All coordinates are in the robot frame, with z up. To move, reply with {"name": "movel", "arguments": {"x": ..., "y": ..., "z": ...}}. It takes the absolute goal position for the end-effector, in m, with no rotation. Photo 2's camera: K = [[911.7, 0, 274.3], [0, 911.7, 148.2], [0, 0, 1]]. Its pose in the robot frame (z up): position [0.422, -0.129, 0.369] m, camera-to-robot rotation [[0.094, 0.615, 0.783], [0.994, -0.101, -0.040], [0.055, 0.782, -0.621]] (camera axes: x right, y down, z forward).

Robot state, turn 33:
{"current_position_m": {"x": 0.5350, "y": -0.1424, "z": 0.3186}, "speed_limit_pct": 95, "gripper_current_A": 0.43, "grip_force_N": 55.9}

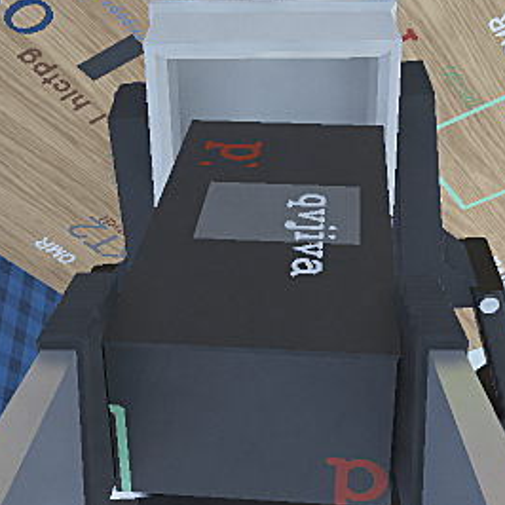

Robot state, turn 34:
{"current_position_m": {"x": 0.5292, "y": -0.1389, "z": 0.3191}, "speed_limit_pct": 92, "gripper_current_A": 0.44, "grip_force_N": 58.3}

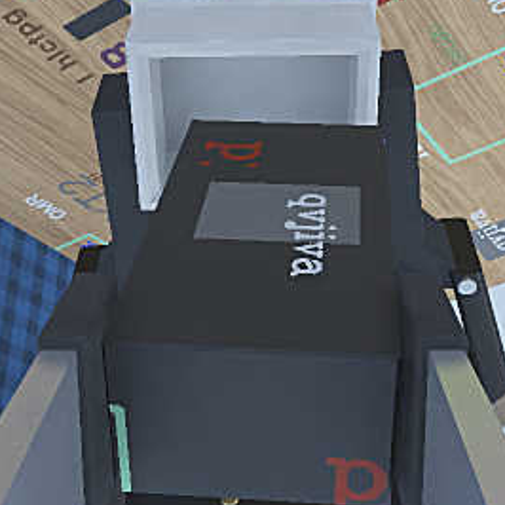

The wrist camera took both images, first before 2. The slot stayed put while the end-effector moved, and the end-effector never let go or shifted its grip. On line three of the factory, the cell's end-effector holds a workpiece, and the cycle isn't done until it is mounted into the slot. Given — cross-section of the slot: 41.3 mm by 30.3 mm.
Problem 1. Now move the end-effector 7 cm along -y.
{"name": "movel", "arguments": {"x": 0.5292, "y": -0.2089, "z": 0.3191}}
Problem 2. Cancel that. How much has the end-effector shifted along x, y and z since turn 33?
{"x": -0.0058, "y": 0.0035, "z": 0.0005}
